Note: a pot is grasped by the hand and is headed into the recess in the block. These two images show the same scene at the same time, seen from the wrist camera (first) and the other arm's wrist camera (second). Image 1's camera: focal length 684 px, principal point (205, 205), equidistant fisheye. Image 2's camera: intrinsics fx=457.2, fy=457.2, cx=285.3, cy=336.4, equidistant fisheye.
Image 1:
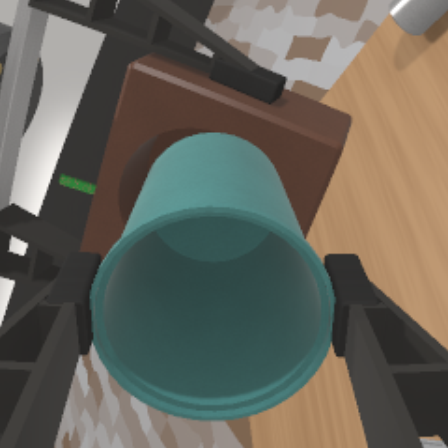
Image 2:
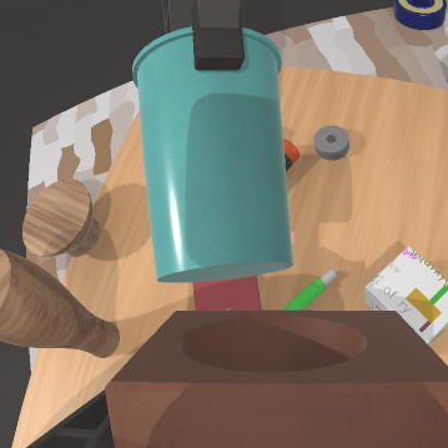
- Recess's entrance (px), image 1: (196, 209)
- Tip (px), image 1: (213, 200)
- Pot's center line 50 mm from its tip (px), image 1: (212, 286)
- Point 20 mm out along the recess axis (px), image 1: (174, 236)
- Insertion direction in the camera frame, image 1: [0.28, -0.37, 0.89]
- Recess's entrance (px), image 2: (272, 338)
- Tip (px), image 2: (225, 273)
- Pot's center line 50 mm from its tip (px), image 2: (209, 108)
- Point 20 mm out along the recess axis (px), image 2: (271, 264)
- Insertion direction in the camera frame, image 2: [0.00, 0.96, 0.29]
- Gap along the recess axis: 16.8 mm
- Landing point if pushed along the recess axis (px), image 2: (226, 331)
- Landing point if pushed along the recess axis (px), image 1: (228, 179)
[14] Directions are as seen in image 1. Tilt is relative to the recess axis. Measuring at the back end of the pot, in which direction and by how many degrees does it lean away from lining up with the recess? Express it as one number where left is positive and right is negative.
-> -15°
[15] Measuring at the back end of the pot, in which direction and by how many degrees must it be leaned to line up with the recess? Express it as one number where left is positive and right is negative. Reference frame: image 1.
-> +15°
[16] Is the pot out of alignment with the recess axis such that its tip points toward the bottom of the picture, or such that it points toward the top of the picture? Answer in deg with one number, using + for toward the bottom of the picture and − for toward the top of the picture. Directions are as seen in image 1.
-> 2
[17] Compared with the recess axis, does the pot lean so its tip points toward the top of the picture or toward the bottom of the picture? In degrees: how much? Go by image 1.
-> Down, 2 degrees
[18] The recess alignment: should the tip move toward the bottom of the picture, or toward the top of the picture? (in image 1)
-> Down
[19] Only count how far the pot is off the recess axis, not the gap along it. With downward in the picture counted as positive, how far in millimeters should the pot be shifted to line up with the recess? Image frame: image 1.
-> +10.6 mm
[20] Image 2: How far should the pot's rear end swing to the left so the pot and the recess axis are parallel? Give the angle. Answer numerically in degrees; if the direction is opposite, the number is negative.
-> -5
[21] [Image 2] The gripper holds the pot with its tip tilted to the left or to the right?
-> The tip is tilted to the right.
